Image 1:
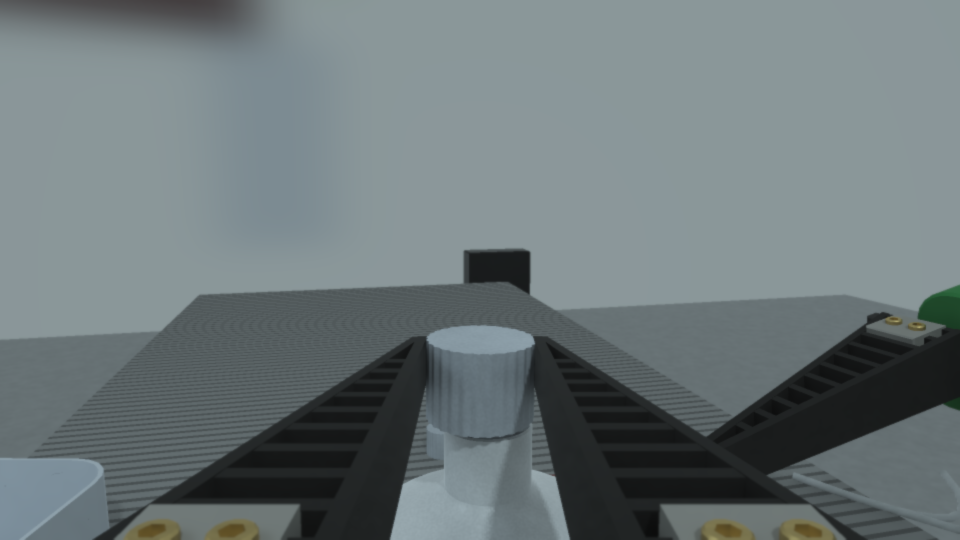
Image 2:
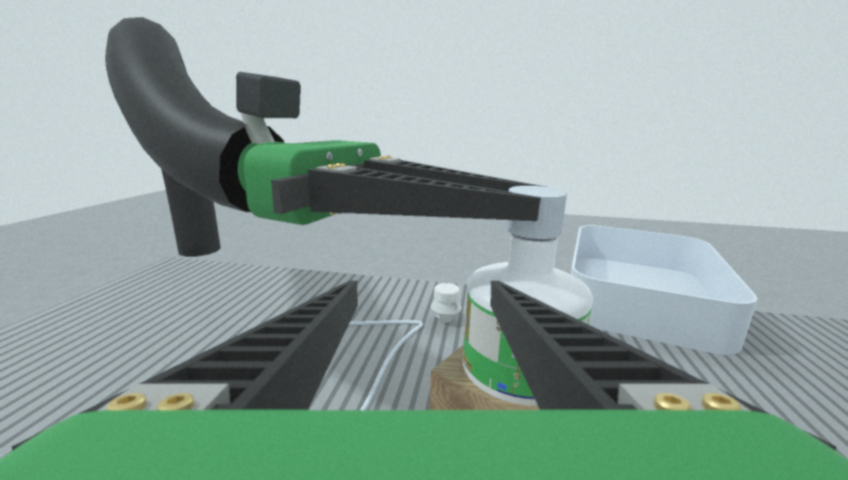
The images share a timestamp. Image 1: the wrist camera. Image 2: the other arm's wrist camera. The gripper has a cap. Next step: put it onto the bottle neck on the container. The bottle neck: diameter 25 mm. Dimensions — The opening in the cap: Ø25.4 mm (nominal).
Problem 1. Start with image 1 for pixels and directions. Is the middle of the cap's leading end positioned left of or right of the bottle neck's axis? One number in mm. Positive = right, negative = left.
-2.3
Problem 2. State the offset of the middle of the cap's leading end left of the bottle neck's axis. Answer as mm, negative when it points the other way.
2.3
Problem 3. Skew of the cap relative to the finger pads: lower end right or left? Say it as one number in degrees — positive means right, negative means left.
-1
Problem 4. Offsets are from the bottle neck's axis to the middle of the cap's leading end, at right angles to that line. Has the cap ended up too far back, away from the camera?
No
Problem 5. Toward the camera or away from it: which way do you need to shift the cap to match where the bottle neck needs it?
Away
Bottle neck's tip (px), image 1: (487, 421)
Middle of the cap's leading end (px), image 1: (479, 415)
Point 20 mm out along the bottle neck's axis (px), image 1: (488, 352)
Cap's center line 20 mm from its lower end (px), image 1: (481, 346)
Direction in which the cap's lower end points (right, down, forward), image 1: [-0.02, 0.99, 0.15]
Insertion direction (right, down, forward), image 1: [0.00, 0.99, 0.15]
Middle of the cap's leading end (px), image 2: (533, 230)
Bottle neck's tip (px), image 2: (534, 235)
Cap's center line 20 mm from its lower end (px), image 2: (537, 195)
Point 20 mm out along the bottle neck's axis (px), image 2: (538, 199)
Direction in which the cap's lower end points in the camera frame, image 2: [-0.02, 0.95, 0.32]
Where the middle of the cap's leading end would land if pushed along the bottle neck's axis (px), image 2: (532, 234)
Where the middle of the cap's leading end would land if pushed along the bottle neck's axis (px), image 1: (479, 423)
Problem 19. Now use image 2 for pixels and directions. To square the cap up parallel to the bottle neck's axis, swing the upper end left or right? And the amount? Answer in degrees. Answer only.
0 degrees
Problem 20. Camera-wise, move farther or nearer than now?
Nearer
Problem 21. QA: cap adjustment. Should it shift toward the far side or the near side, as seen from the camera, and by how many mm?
Near side, 2.4 mm
